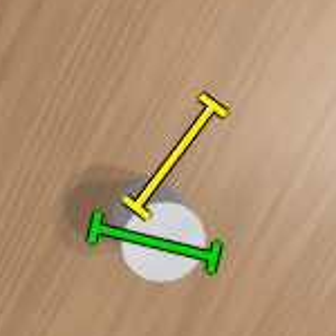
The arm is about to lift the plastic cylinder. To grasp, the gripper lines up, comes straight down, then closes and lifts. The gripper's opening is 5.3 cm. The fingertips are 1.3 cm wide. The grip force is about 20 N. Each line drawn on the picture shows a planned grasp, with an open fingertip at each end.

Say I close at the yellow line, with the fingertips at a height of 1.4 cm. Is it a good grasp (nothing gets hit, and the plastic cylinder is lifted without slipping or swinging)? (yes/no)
no
